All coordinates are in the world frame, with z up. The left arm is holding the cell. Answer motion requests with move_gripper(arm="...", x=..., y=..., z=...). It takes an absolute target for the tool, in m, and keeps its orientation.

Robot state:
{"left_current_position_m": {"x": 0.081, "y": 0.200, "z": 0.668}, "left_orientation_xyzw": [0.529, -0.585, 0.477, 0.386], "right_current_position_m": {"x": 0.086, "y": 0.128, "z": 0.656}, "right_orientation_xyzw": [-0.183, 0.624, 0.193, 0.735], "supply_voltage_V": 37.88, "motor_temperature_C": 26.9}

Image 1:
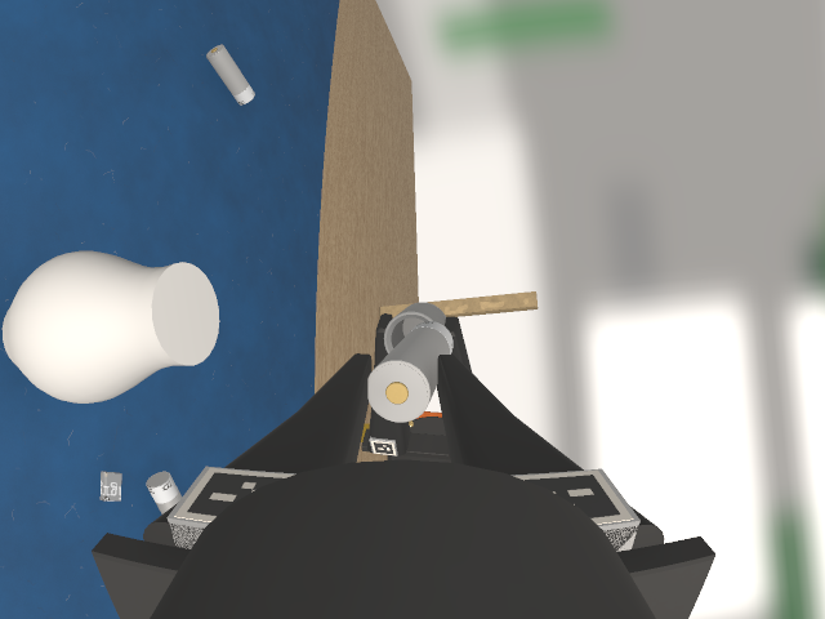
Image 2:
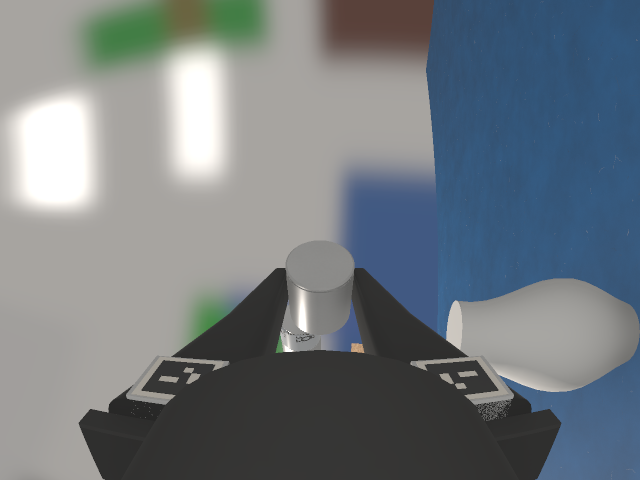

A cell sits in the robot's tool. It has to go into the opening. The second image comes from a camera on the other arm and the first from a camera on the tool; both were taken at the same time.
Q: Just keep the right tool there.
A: move_gripper(arm="right", x=0.086, y=0.128, z=0.656)
